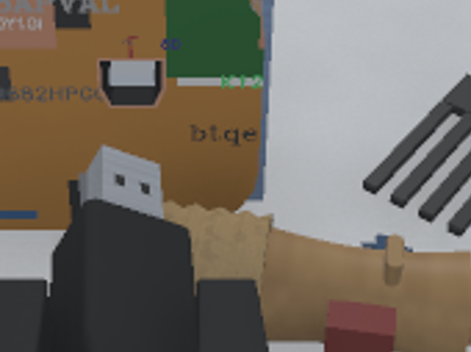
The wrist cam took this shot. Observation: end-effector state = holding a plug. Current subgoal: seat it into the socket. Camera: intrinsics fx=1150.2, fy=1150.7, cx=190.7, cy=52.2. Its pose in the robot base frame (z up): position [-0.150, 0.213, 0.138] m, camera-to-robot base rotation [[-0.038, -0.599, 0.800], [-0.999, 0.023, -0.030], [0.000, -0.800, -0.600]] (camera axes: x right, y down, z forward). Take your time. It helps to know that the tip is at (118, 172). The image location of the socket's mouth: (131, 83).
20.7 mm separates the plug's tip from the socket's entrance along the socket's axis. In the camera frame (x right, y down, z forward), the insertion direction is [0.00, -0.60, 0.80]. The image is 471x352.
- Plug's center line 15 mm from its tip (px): (121, 260)
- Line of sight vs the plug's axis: 43 degrees
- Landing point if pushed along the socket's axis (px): (126, 73)
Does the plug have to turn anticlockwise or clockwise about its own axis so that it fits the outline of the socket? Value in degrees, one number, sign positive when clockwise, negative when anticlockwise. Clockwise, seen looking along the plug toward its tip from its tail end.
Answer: -27
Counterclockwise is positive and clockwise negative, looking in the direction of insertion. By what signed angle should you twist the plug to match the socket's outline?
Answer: +27°
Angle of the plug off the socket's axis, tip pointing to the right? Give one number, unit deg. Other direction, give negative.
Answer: -4
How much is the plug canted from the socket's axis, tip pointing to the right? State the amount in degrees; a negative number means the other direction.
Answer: -4
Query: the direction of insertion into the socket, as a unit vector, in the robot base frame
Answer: [1.00, -0.04, 0.00]
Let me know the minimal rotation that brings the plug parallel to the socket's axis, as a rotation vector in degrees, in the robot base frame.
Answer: [0, 0, -4]
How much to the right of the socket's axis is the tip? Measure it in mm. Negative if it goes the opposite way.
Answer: -1
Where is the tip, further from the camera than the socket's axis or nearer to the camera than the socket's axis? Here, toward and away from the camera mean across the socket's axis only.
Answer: Nearer
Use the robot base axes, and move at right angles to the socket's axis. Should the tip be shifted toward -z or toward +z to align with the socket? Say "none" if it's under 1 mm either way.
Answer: -z
